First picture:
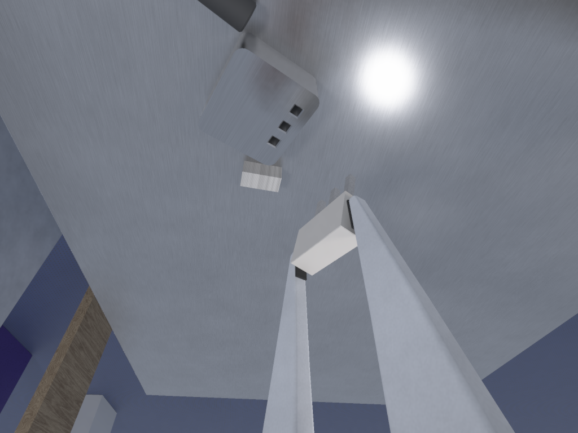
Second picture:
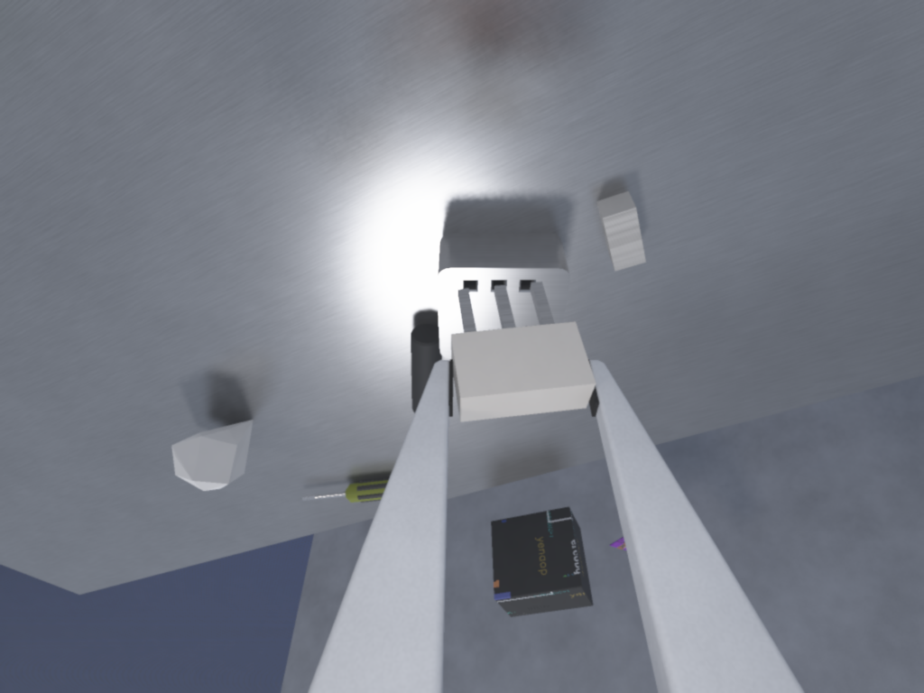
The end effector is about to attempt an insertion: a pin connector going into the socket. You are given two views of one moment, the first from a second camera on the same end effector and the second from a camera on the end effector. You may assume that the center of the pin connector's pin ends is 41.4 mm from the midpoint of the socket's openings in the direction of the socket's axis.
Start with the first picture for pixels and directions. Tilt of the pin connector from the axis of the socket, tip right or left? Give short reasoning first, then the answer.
Tip at [335, 190]
30 mm back along its center line: [328, 231]
If it were straight, that would be at [342, 231]
The difference has a component of 13.3 px left
At about 2.14 px/mm, that's 13.3 / 2.14 = 6.2 mm
Its tail end leans asin(6.2 / 30) = 12° that way, so its tip points right
Answer: Right

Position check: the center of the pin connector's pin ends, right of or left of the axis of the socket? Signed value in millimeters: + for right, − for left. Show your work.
Tip at [335, 190], socket at [284, 127]
Gap along the axis ≈ 41.4 mm
Pushed straight in, it lands at [328, 148]
Its miss has a component of 42.5 px right
Scale that way ≈ 1.65 px/mm
Offset = 42.5 / 1.65 = 25.8 mm
Answer: 25.8

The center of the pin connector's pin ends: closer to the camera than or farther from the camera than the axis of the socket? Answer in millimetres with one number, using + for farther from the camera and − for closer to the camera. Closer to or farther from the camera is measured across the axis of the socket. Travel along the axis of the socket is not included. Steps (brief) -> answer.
The first picture: tip at [335, 190], socket at [284, 127]
The second picture: tip at [499, 289], socket at [498, 286]
Let g be the gap along the axis, d the offset away from the first picture's camera, and s the offset to the right in the first picture
s ≈ 25.8 mm
In the first picture it looks 32.2 mm out along the axis: 0.49 g + 0.87 d - 0.11 s = 32.2
In the second picture it looks 1.0 mm out along the axis: 0.62 g - 0.43 d - 0.66 s = 1.0
Solving: g = 41.0 mm, d = 17.2 mm
Answer: 17.2
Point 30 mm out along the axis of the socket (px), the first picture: [284, 155]
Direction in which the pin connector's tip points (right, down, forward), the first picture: [0.21, -0.70, 0.69]
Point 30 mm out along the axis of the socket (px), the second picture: [502, 334]
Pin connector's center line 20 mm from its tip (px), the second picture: [511, 337]
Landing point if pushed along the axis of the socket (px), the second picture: [494, 221]

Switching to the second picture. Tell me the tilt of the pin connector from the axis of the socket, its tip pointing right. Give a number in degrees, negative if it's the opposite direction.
-6

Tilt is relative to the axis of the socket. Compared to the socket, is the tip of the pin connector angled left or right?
Left.
